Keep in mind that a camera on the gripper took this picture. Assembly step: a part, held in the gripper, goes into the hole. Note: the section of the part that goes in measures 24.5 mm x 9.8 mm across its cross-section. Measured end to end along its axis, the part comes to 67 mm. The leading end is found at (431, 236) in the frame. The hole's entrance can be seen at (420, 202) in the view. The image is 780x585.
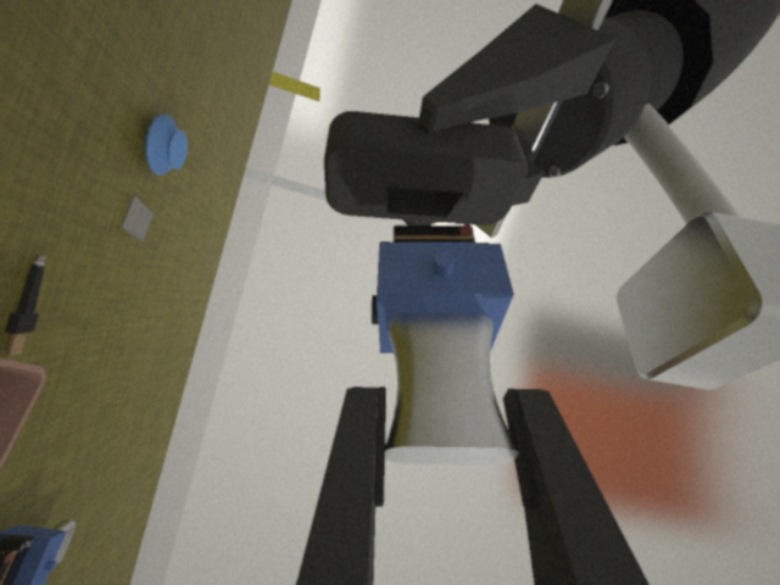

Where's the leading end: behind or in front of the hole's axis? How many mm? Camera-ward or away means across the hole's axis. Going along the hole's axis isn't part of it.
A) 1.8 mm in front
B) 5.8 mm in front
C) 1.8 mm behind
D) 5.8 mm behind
D
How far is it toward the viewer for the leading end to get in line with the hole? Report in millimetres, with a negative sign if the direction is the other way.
5.8
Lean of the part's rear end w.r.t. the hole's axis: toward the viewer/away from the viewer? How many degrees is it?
toward, 4 degrees
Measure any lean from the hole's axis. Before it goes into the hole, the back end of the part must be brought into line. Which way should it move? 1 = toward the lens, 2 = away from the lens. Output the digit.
2
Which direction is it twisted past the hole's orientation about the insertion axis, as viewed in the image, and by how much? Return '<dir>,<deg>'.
counterclockwise,6
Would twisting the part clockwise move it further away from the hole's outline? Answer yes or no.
No
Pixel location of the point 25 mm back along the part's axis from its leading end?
(436, 297)
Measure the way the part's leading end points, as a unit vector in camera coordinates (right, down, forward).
[0.02, -0.77, 0.64]
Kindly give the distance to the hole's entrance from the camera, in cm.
12.1 cm
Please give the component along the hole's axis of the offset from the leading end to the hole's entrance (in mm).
9.7 mm
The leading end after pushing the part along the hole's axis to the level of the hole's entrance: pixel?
(429, 215)
